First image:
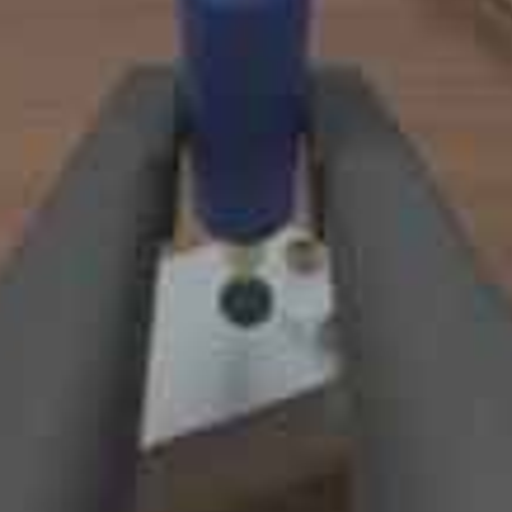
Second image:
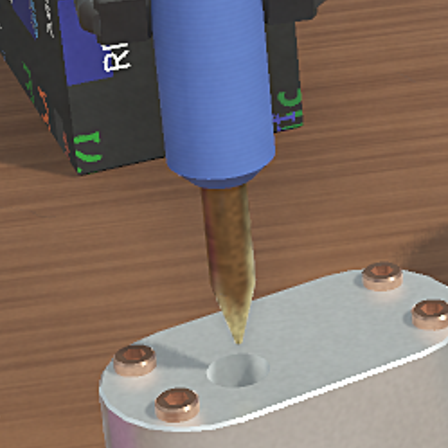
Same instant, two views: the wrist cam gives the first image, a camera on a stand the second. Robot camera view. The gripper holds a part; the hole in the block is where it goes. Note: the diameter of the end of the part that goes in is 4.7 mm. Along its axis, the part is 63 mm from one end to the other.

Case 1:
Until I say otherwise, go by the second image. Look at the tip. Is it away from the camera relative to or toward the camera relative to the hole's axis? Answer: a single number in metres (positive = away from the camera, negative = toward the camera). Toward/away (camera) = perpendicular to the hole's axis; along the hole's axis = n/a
-0.0007

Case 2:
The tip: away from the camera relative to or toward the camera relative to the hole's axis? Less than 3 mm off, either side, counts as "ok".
ok

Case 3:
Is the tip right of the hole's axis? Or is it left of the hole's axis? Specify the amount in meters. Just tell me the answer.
right, 0.0003 m

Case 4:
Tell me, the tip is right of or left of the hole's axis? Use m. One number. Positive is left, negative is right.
-0.0003
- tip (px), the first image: (244, 282)
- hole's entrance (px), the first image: (246, 300)
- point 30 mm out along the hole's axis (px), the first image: (246, 179)
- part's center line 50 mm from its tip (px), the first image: (243, 34)
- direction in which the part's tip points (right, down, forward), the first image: [0.00, 0.54, 0.84]
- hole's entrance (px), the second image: (238, 370)
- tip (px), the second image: (238, 342)
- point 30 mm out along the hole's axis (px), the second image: (212, 104)
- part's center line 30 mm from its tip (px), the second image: (212, 72)
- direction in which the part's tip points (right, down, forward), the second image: [0.08, 0.95, 0.32]
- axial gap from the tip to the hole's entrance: 0.0037 m
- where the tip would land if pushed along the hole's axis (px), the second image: (241, 373)
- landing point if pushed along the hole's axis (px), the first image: (244, 294)

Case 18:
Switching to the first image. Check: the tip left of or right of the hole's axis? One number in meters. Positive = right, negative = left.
-0.0003
